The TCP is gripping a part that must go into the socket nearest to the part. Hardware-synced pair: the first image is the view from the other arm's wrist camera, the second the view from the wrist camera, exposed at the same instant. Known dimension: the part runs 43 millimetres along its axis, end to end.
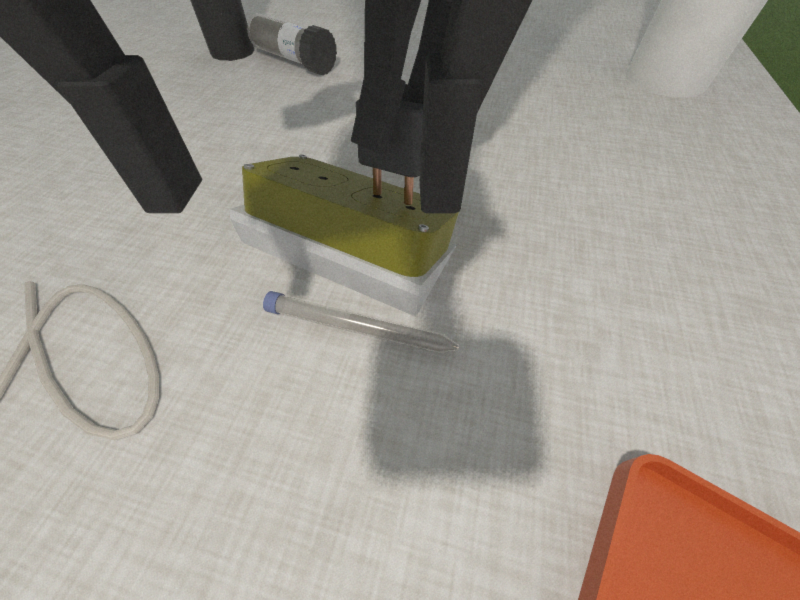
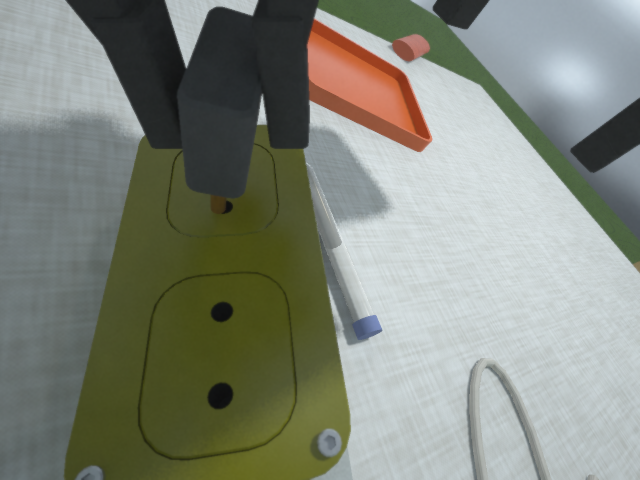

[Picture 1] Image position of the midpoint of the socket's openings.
(393, 202)
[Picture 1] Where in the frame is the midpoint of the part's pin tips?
(392, 199)
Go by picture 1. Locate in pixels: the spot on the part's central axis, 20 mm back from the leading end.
(392, 158)
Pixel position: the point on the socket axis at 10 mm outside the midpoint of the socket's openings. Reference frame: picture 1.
(397, 182)
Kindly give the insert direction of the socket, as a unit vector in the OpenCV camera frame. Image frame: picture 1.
[-0.18, 0.81, 0.56]
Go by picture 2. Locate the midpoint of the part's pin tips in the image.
(223, 183)
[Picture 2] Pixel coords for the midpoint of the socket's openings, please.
(224, 183)
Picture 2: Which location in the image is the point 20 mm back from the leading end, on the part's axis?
(226, 135)
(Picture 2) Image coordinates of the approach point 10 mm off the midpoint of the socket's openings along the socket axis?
(219, 159)
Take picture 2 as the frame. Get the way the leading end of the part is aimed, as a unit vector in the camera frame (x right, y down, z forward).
[-0.27, 0.48, 0.83]
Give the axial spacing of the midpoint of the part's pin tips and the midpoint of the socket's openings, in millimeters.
1.3
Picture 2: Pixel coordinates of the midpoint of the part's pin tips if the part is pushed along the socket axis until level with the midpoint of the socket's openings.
(224, 186)
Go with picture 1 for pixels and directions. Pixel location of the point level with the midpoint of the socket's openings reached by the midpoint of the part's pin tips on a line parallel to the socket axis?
(391, 201)
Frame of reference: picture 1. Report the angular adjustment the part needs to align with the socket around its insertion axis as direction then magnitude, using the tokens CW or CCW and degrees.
CCW 9
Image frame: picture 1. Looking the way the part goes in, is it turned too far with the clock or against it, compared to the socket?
With it
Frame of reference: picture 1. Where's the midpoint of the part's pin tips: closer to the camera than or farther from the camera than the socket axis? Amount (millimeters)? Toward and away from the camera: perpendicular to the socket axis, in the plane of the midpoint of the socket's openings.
0.5 mm farther
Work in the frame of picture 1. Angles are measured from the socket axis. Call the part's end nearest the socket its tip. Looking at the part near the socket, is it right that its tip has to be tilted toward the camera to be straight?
Yes
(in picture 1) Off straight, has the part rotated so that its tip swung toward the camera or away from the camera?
Away from the camera
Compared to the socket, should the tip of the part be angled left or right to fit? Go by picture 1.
Left.
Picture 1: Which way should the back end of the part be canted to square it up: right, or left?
It should be canted right.
